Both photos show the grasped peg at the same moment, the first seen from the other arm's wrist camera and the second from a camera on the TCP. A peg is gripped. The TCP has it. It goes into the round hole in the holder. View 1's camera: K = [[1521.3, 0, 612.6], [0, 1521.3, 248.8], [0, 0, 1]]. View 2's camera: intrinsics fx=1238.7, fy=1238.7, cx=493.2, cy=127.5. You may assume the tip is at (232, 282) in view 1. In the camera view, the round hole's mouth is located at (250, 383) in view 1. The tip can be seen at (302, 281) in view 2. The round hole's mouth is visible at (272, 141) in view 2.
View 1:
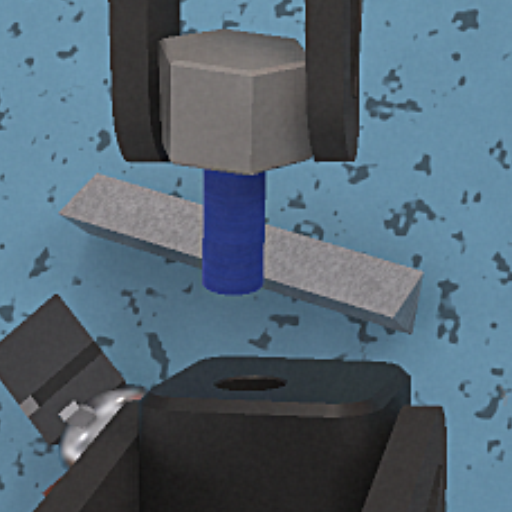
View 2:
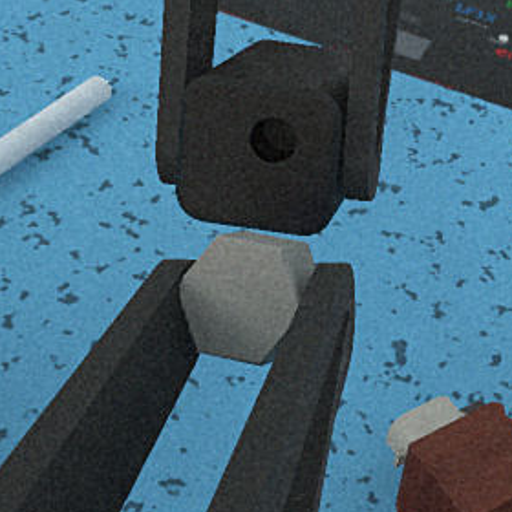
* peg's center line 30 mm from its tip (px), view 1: (237, 53)
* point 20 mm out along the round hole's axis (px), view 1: (250, 207)
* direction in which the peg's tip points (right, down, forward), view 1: [-0.11, 0.92, 0.37]
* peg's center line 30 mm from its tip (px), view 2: (240, 300)
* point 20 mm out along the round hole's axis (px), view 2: (240, 172)
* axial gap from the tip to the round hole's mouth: 8.2 mm
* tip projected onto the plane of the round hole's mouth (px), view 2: (312, 265)
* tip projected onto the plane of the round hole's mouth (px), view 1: (233, 346)
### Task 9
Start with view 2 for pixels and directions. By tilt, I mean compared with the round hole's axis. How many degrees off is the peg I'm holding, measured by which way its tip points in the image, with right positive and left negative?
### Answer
4°
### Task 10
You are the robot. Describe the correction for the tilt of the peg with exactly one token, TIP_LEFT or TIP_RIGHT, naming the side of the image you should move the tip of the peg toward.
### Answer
TIP_LEFT
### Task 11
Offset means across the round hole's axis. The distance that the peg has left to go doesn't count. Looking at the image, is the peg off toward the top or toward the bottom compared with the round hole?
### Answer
It's off toward the bottom of the image.
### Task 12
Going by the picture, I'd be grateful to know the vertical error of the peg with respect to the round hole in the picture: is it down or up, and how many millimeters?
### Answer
Down, 21.5 mm
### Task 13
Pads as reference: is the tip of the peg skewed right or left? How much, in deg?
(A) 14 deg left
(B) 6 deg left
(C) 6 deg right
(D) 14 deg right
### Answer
C
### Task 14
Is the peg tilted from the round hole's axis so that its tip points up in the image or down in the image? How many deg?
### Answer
down, 15 deg
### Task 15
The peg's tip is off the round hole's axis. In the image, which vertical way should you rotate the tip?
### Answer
Up
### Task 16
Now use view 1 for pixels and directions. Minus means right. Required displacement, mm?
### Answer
-2.0 mm
